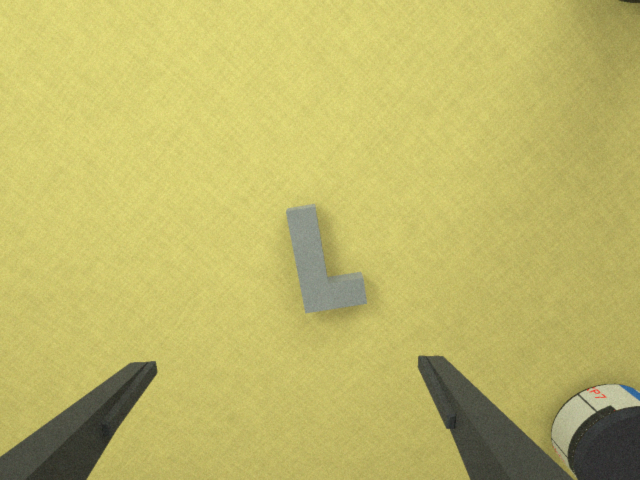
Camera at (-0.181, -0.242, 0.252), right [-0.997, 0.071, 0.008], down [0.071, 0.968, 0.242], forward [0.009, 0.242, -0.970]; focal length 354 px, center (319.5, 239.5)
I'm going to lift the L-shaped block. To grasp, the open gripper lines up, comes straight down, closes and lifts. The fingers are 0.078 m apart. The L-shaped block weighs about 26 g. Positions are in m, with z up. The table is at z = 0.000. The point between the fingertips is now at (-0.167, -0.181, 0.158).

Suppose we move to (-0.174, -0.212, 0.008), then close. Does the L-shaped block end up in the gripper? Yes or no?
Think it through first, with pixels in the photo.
Open fingertips: (253, 198) and (366, 196)
Their height above the table: 0.008 m
Way in: clear.
Between the pads: nothing. They close 0.004 m to the side of it.
Answer: No
